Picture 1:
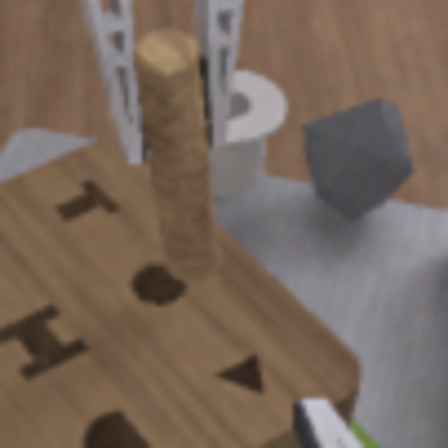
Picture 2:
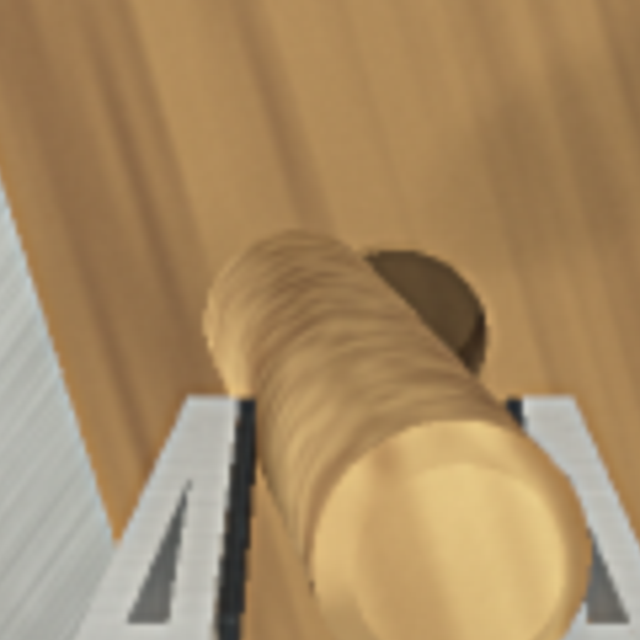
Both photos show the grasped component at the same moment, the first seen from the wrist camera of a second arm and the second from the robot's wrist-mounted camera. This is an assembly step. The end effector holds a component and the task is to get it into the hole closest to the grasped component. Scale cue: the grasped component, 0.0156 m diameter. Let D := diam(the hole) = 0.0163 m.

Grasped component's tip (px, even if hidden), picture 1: (193, 265)
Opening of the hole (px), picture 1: (158, 283)
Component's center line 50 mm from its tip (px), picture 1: (176, 143)
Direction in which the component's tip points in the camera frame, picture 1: [0.18, 0.63, 0.75]
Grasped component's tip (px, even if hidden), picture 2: (293, 315)
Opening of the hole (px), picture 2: (398, 339)
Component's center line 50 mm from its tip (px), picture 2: (374, 439)
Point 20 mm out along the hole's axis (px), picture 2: (398, 392)
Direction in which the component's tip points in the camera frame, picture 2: [-0.15, -0.08, 0.99]
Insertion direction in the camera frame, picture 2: [0.00, -0.12, 0.99]
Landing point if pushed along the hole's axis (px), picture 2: (297, 295)
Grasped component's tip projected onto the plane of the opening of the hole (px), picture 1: (191, 286)

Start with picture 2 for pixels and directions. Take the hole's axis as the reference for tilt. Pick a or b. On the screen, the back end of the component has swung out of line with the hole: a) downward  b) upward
b

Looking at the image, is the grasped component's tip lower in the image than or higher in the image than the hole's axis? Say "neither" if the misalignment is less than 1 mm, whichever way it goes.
Higher

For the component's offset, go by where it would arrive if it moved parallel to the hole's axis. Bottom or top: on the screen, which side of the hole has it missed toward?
top

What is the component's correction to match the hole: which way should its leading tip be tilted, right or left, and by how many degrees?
Right, 8 degrees

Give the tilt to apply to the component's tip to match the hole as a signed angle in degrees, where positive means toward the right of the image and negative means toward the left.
+8°

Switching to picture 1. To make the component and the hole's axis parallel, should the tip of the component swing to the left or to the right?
Left

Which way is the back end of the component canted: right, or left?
It's canted left.
